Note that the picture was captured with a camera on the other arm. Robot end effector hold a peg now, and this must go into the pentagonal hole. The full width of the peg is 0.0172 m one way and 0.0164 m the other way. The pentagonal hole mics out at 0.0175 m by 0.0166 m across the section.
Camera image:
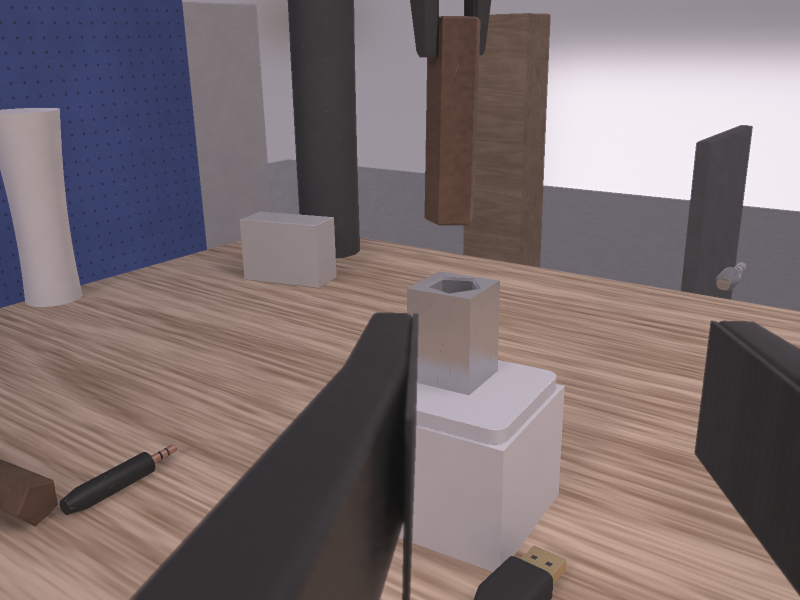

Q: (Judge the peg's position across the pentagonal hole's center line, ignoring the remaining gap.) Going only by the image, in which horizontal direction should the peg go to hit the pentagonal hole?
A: Rightward
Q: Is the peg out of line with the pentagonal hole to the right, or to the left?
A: left
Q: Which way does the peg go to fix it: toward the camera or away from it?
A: Toward the camera, 5.4 mm.
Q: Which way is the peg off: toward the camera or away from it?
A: Away from the camera, 5.4 mm.
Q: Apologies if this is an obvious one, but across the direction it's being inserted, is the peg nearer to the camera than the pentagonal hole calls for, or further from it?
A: further
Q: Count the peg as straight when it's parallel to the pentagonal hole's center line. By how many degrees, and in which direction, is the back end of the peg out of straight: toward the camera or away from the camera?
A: 2°, away from the camera
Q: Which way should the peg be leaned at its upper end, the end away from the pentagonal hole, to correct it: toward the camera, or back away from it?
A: Toward the camera
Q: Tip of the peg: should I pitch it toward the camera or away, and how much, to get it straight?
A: Away, 2°
